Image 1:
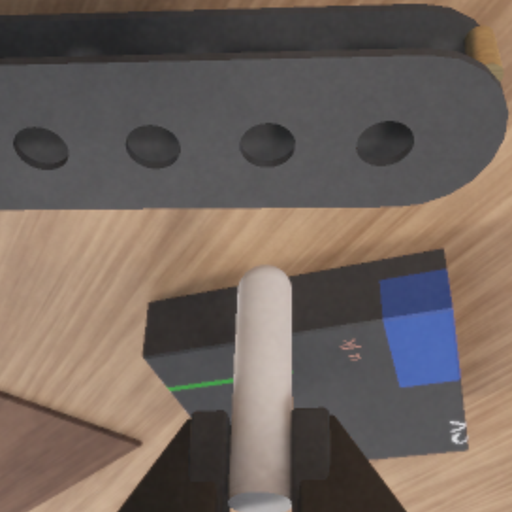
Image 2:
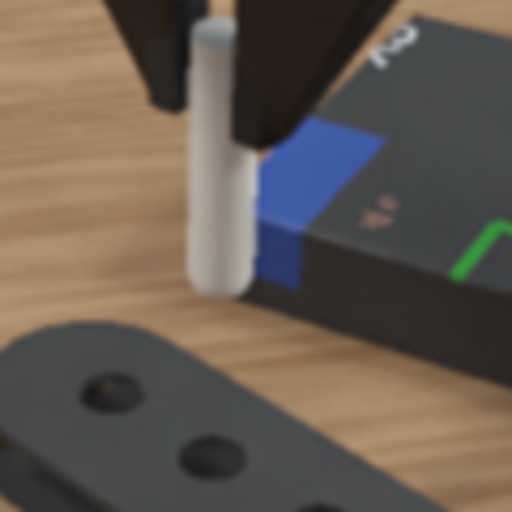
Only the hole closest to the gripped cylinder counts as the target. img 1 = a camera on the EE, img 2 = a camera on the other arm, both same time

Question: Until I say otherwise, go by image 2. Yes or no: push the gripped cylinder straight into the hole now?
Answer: Yes. It's lined up and straight, so guide it straight in.
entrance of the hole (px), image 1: (267, 146)
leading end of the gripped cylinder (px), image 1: (265, 271)
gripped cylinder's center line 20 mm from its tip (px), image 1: (262, 378)
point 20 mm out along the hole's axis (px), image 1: (266, 230)
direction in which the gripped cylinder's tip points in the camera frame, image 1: [0.05, -0.86, 0.51]
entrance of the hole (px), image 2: (212, 458)
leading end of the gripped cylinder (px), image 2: (219, 293)
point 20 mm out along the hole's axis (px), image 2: (215, 344)
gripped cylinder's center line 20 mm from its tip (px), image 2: (222, 166)
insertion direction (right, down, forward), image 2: [0.01, 0.81, 0.59]
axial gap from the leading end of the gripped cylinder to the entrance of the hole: 28.2 mm
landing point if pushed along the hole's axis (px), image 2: (215, 457)
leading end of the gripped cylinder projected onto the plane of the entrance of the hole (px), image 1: (266, 148)
